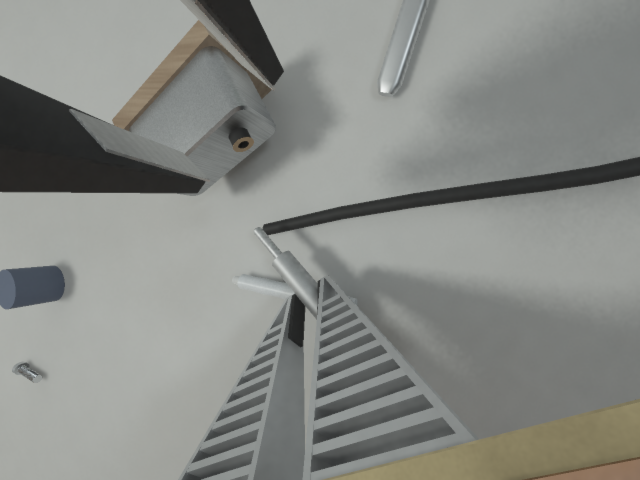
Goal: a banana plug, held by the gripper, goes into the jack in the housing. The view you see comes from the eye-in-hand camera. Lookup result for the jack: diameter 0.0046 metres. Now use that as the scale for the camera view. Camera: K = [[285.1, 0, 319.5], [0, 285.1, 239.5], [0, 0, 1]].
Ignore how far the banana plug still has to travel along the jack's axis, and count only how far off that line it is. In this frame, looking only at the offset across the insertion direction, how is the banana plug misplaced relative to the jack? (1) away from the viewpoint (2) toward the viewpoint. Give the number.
1

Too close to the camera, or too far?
Too far.

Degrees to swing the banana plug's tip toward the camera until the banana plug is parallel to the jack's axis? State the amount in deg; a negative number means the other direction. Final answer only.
10

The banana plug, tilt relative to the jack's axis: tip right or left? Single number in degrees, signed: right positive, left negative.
-13

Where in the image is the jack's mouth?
[243, 144]

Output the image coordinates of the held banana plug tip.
[256, 229]

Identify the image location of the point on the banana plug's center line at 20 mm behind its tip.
[284, 261]

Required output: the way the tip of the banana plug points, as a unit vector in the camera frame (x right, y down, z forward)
[-0.65, -0.70, 0.29]

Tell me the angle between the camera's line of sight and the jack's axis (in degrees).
57

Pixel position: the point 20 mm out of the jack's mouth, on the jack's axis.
[265, 187]

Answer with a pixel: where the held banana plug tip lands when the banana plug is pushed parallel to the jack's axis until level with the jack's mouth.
[231, 178]

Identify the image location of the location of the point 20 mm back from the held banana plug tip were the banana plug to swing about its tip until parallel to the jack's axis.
[276, 269]

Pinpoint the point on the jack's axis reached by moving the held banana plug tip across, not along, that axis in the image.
[273, 202]
